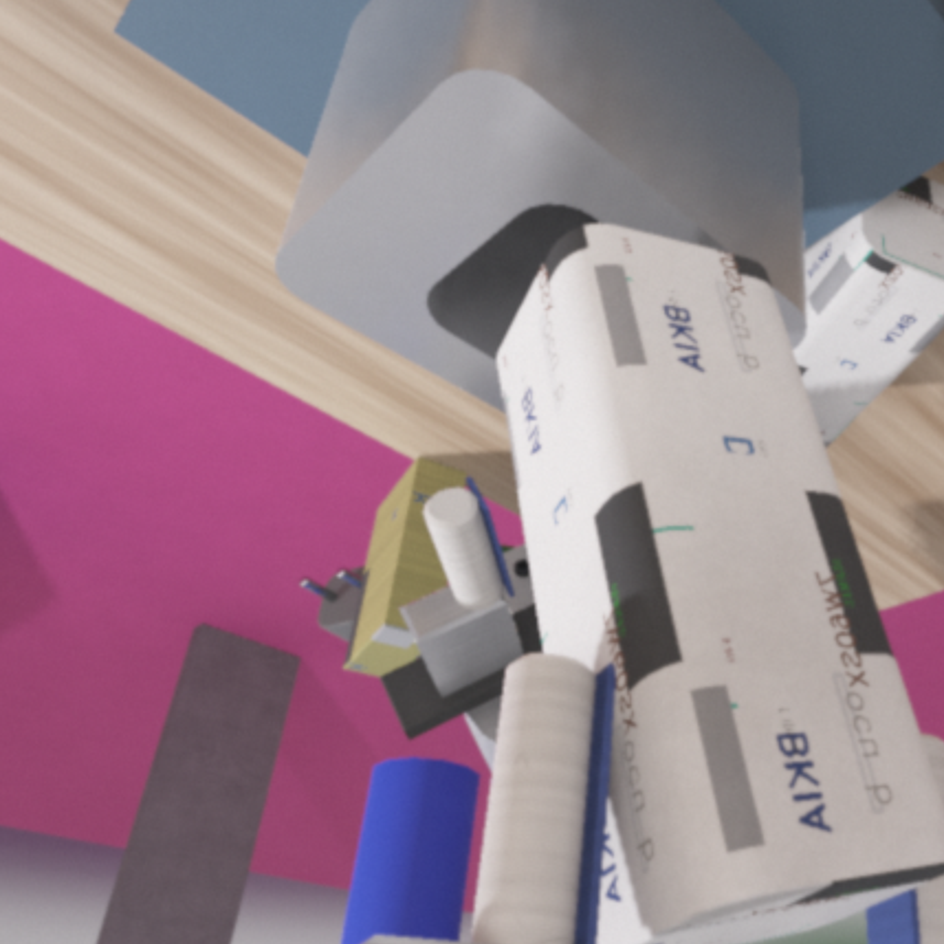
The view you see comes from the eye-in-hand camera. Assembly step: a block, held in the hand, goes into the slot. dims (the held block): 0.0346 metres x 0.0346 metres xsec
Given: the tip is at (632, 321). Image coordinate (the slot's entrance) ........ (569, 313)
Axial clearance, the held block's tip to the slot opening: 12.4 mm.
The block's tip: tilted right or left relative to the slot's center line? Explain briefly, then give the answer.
Tip at (632, 321)
50 mm back along its center line: (704, 616)
If it were straight, that would be at (609, 618)
The difference has a component of 94.8 px right
At about 7.79 px/mm, that's 94.8 / 7.79 = 12.2 mm
Its rear end leans asin(12.2 / 50) = 14° that way, so its tip points left
Final answer: left
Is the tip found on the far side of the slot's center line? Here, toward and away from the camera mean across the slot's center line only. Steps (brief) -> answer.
Tip at (632, 321), slot at (569, 313)
Gap along the axis ≈ 12.4 mm
Pushed straight in, it lands at (636, 262)
Its miss has a component of 59.9 px towards the camera
Scale that way ≈ 4.32 px/mm
Offset = 59.9 / 4.32 = 13.9 mm
Final answer: no
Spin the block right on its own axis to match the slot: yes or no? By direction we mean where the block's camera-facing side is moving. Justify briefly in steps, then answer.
Across its tip, its midline runs from (523, 301) to (728, 339)
Matched to the slot, that would run from (542, 276) to (708, 359)
So it's rolled about 18° left
Final answer: yes
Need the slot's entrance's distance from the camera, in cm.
17.8 cm
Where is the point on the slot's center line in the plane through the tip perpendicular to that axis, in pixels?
(562, 371)
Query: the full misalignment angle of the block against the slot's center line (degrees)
14°
